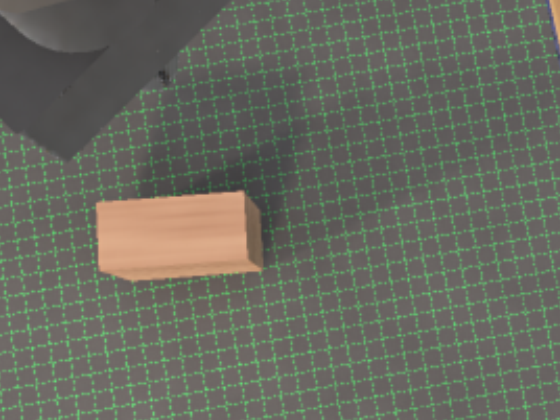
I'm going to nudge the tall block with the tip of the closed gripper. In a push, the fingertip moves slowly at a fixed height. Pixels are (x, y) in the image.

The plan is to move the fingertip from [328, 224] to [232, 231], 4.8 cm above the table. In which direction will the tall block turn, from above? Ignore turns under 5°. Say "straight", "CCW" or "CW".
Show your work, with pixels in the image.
In the image, it goes mostly left.
The center of mass is at [184, 238]. Projected to the push's height, it's at [178, 234].
The push's line passes through the center of mass.
Pushing left, through the center of mass, slides it with almost no turn.
Answer: straight
